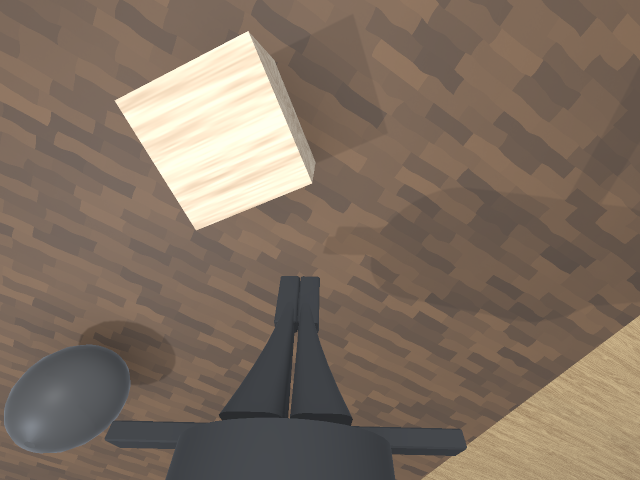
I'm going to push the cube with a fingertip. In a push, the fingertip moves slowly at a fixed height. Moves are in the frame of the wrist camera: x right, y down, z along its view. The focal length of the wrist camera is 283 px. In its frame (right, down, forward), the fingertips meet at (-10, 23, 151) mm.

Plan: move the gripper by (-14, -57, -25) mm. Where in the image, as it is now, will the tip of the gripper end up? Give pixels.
(264, 162)

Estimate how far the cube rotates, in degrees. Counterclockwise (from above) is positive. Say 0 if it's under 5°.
7
